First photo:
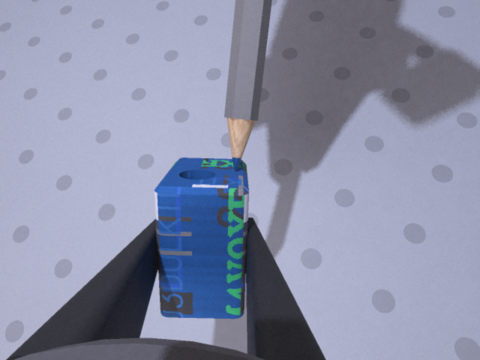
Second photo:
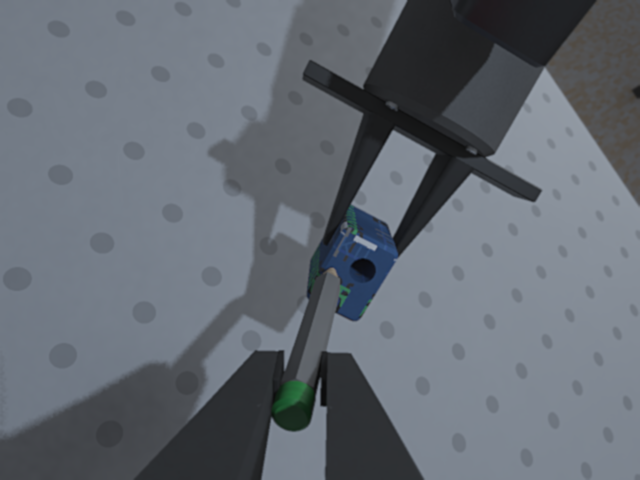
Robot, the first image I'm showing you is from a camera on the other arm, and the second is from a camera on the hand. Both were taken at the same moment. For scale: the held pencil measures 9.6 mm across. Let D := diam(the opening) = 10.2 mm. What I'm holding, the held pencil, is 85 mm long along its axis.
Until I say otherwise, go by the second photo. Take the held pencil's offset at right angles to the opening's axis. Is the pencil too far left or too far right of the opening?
left
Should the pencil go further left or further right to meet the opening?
right
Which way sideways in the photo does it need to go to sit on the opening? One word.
right
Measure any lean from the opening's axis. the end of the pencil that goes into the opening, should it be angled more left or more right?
left
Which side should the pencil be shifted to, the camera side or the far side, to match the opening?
The far side, 2.4 mm.
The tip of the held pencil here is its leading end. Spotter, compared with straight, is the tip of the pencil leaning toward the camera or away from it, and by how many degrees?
Toward the camera, 2°
